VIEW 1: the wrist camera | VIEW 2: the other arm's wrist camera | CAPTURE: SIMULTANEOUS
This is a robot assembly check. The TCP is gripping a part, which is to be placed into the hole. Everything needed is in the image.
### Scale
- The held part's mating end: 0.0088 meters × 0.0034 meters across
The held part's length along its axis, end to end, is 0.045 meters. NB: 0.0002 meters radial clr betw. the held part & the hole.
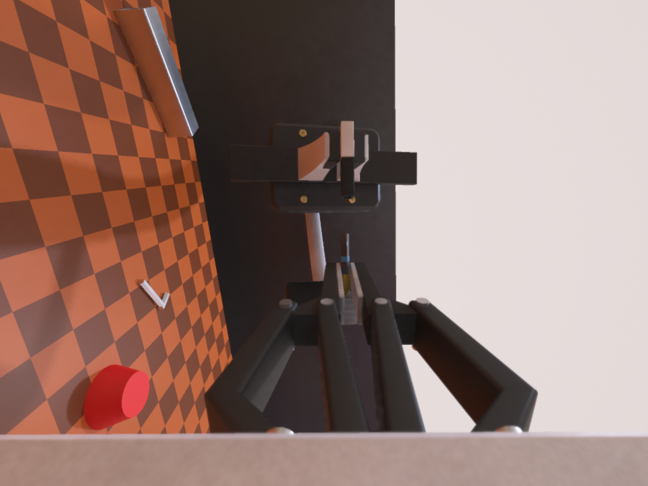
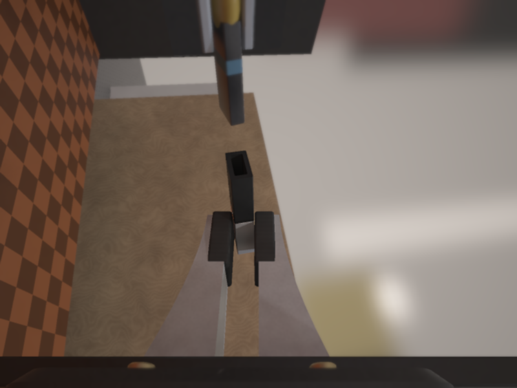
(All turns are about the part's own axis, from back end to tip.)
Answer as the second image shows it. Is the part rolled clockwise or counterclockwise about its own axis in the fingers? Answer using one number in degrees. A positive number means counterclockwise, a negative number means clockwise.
10.9

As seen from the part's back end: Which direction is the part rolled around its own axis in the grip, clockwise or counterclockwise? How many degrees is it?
counterclockwise, 10.9°

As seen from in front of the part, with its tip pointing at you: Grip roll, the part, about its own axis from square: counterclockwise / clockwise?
clockwise
